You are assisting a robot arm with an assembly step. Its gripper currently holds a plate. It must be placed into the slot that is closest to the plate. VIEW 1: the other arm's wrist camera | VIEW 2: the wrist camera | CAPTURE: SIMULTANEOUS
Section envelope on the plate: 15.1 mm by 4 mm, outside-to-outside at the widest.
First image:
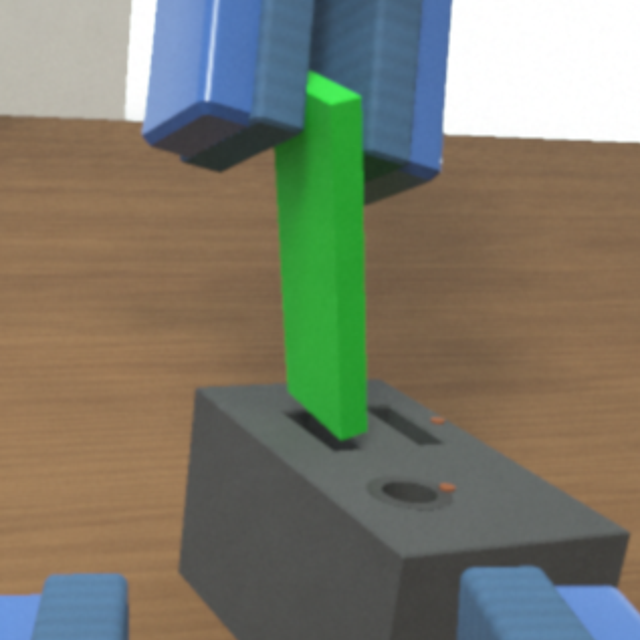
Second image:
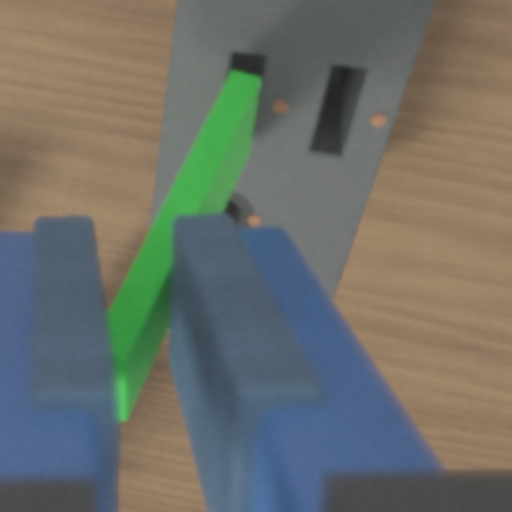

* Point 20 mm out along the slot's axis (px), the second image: (232, 197)
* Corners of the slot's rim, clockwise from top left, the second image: (232, 53), (267, 57), (249, 144), (217, 140)

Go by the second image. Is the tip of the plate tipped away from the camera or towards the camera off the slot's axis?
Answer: Towards

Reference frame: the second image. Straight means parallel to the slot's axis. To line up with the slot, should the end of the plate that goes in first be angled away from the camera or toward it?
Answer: away
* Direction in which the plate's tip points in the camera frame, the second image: [0.44, -0.70, 0.57]
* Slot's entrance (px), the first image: (322, 429)
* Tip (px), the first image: (326, 412)
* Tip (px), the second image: (241, 112)

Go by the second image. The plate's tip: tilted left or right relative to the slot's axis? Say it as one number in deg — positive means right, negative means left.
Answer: 15

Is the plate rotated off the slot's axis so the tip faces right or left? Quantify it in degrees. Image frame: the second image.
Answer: Right, 15°
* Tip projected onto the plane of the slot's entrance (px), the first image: (324, 429)
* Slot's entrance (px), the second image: (241, 100)
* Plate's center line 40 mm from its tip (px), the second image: (130, 342)
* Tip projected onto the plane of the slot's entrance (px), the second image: (242, 101)

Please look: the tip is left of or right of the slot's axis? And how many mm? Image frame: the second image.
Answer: 0 mm
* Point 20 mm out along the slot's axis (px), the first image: (341, 289)
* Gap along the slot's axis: 3 mm
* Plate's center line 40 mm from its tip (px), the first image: (315, 132)

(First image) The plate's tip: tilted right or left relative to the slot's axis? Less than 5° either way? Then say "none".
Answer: Right

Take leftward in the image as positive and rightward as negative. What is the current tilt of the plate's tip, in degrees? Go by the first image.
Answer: -8°
